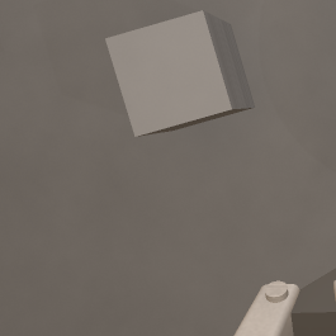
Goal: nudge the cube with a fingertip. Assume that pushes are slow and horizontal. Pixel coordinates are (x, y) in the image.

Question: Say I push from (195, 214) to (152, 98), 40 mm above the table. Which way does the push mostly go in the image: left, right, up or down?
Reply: up

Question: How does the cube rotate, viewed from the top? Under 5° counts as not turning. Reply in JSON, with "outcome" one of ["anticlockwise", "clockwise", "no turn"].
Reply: {"outcome": "clockwise"}
